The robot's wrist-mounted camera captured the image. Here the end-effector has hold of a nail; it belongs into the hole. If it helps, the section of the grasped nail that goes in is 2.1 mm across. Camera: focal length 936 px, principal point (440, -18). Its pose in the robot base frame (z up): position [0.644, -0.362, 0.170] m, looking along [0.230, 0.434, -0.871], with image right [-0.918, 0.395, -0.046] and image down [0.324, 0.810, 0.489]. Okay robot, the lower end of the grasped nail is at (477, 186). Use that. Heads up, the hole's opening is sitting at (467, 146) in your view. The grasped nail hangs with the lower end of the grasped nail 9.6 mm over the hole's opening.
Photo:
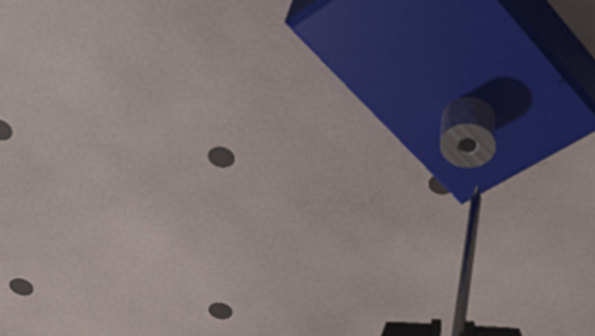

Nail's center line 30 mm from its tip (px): (459, 324)
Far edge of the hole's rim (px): (467, 153)
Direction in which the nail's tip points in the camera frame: [0.13, -0.55, 0.82]
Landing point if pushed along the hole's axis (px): (478, 152)
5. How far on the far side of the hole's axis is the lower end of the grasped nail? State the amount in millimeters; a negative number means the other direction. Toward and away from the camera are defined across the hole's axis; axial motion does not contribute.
1.6
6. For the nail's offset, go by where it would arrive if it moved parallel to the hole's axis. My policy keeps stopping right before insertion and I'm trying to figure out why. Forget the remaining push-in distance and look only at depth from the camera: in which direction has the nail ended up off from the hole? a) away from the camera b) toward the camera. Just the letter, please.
a
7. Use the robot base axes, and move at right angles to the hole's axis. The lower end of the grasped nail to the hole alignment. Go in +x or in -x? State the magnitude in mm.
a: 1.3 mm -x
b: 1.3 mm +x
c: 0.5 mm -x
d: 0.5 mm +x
b
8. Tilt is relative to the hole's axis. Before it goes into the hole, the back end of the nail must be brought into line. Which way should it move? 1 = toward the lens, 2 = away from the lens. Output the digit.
1
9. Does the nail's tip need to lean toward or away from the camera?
It needs to lean away from the camera.
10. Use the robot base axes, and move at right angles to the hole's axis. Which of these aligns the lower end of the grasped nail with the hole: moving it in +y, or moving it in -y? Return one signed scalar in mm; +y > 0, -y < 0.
-2.3
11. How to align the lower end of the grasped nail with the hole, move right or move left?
Left
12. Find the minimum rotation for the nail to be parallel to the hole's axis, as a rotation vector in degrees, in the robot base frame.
[2, -6, 0]
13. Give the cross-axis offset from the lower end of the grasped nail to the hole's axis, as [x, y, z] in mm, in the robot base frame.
[1.3, -2.3, 0.0]
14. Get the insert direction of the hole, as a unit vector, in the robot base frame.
[0.00, 0.00, -1.00]
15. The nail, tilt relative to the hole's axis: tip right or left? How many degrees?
Right, 5 degrees
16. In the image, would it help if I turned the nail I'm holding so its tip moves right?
No
